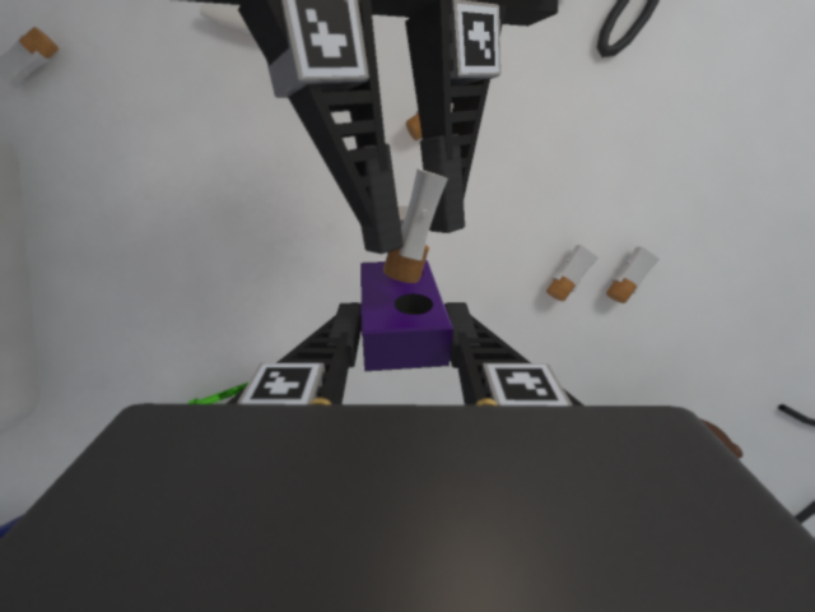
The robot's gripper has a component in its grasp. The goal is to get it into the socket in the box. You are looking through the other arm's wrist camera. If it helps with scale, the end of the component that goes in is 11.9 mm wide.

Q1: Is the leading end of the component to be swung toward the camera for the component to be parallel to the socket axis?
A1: No

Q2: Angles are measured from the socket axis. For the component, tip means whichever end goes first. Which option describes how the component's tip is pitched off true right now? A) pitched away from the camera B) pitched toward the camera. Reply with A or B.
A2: B

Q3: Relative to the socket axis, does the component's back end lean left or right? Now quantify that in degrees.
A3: 15 deg right

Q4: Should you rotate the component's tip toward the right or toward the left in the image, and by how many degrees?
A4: Toward the right, 15°

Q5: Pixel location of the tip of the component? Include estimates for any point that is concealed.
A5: [400, 275]

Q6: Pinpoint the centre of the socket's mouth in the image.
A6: [413, 303]

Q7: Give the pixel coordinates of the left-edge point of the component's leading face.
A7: [383, 270]

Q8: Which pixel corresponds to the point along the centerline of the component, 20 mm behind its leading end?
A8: [419, 213]

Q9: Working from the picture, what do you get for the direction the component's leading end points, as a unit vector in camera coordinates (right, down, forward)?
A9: [-0.27, 0.89, 0.37]

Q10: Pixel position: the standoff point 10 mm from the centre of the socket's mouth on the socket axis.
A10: [414, 277]

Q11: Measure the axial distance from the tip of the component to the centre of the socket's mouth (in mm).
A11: 10.6

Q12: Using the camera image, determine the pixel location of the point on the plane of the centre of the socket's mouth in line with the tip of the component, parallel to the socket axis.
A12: [400, 304]

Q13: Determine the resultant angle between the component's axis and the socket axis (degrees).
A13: 19
